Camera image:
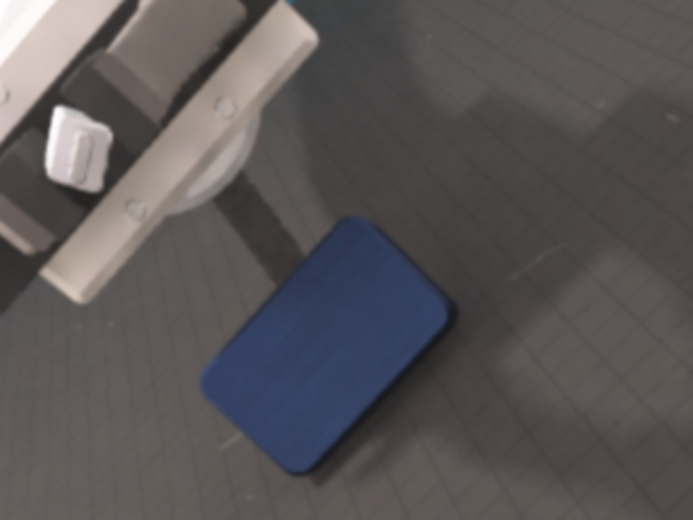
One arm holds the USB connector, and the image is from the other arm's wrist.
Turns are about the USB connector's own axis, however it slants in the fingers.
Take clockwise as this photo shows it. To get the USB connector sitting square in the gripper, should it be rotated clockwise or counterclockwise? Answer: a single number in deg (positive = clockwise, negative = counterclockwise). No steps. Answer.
26

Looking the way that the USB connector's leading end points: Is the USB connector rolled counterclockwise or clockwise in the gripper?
clockwise

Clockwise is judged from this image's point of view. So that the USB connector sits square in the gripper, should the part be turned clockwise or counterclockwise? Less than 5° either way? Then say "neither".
clockwise
